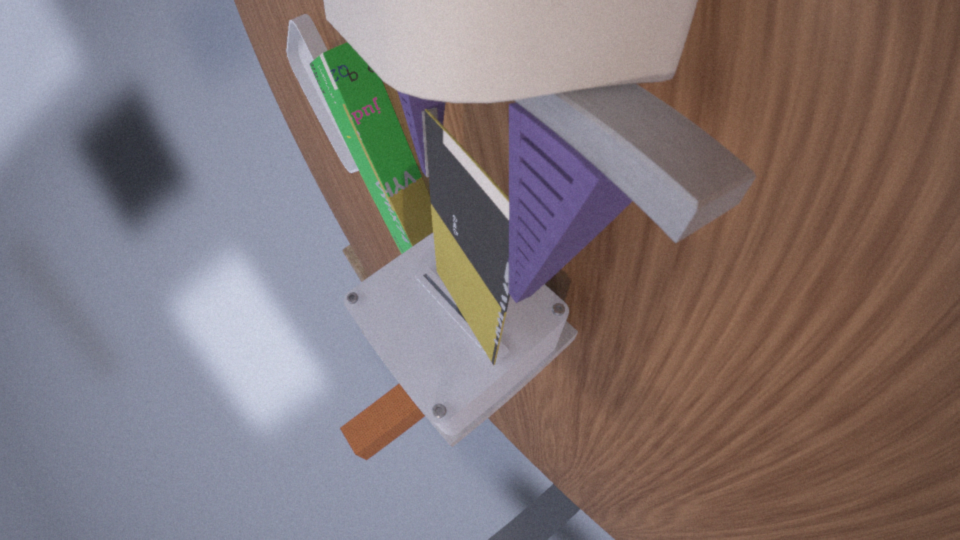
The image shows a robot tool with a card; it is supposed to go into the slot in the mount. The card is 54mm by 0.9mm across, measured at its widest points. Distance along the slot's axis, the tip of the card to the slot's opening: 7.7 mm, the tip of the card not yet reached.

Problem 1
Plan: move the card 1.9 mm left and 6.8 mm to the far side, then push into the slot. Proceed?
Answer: Not yet. Tilt the card's rear end 6 degrees left, pivoting on its leading end. Twist it 12 degrees counterclockwise, as seen from its rear end. Then make that move, and slide it straight in.
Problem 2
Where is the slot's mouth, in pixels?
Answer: (458, 310)
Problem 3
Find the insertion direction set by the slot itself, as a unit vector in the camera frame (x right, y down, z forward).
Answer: [0.05, 0.55, 0.83]
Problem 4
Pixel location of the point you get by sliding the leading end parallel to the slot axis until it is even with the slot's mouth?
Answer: (465, 322)
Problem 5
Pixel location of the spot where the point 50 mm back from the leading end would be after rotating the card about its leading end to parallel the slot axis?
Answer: (450, 248)
